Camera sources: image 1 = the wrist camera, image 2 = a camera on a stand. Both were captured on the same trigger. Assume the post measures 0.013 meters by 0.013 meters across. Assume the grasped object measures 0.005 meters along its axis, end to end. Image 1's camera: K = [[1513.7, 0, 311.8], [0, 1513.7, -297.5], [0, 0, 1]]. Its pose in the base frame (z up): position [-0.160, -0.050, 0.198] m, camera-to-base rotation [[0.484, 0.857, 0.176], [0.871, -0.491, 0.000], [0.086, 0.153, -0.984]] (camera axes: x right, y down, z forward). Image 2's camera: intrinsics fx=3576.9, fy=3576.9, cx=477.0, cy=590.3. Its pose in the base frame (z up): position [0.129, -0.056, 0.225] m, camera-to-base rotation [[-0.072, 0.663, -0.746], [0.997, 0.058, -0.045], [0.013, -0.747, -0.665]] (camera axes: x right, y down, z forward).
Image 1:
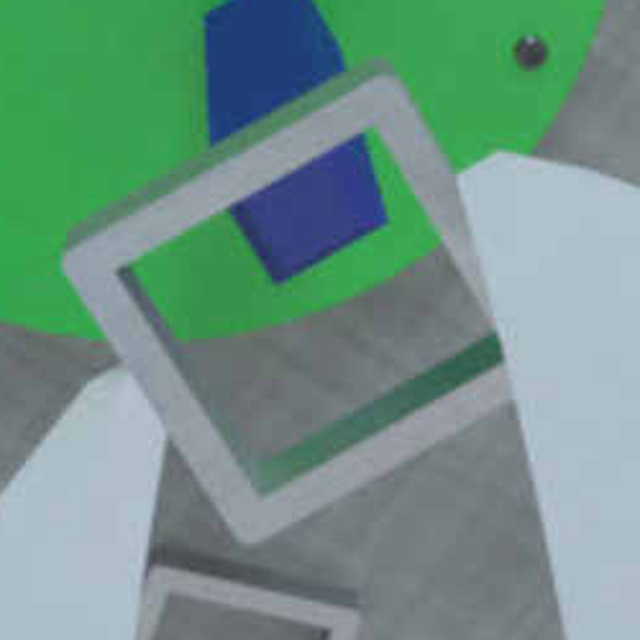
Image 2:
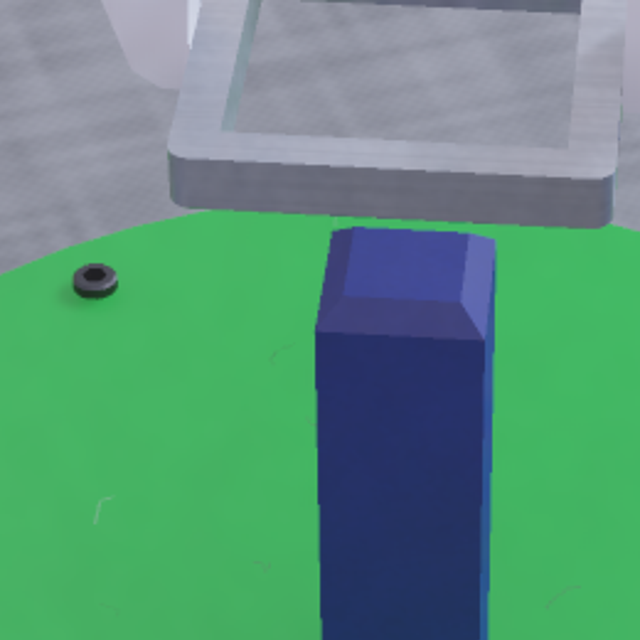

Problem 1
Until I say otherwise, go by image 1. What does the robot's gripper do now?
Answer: It's lined up and straight, so slide it straight on.
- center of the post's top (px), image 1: (302, 212)
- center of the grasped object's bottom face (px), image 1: (311, 286)
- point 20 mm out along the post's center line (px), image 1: (321, 328)
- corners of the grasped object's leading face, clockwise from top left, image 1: (59, 230), (383, 48), (553, 339), (242, 514)
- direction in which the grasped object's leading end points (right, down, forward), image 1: [-0.08, -0.15, 0.98]
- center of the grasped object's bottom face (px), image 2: (408, 96)
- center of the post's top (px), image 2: (406, 263)
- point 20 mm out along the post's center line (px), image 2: (406, 42)
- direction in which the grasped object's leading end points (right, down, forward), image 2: [-0.01, 0.75, 0.66]
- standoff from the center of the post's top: 14.7 mm
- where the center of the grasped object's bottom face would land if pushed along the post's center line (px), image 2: (408, 257)
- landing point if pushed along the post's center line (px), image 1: (298, 205)
